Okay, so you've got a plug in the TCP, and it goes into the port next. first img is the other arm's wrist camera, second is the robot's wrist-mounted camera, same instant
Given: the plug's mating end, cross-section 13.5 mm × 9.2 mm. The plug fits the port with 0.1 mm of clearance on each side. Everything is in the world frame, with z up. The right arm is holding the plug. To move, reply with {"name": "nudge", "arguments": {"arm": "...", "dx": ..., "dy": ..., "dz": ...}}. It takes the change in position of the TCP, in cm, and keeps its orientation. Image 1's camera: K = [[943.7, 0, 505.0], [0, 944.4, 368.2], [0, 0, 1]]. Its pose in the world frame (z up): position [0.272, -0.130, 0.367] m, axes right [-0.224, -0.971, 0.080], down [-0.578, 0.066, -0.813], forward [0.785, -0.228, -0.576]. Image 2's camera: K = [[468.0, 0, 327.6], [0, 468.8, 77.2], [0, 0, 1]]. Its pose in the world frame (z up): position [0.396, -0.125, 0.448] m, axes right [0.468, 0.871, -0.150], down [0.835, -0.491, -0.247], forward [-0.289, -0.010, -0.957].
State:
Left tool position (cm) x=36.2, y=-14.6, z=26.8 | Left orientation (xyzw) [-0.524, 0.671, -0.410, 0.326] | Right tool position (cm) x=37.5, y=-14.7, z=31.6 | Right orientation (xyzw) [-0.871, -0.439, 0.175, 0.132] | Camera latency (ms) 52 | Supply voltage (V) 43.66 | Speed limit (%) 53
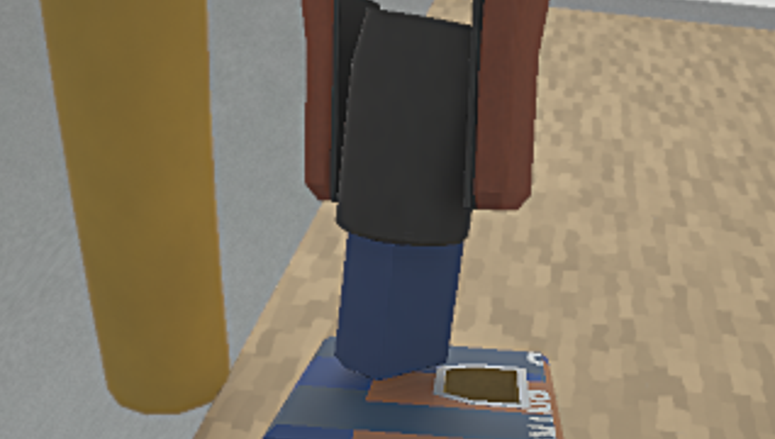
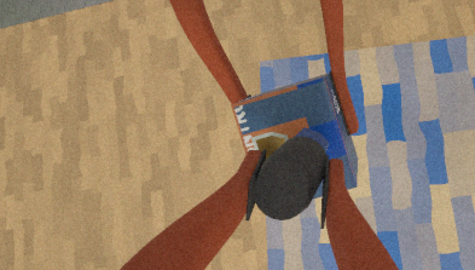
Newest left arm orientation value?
[-0.524, 0.671, -0.410, 0.326]

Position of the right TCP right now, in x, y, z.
x=37.5, y=-14.7, z=31.6
